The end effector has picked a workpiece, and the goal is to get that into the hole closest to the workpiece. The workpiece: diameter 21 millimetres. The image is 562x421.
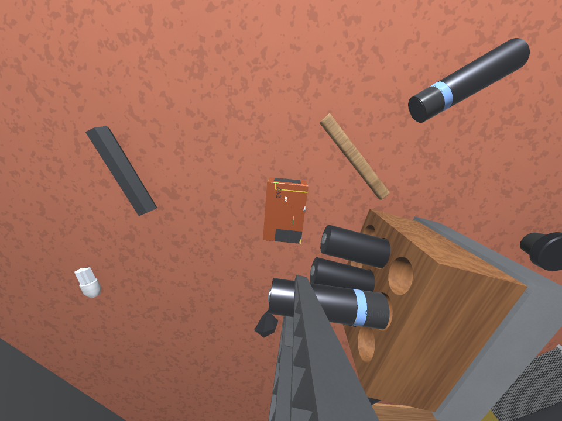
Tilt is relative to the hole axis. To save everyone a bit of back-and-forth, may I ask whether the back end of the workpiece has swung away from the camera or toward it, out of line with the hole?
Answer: Away
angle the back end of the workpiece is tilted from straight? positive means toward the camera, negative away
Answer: -4°
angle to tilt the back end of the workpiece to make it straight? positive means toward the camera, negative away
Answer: +4°
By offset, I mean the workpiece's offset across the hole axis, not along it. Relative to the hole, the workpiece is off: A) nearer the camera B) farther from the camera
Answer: A
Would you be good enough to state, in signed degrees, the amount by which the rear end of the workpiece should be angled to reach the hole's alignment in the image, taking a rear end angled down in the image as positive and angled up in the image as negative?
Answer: -5°
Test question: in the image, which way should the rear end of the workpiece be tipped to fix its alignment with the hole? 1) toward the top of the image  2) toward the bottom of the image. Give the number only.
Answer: 1
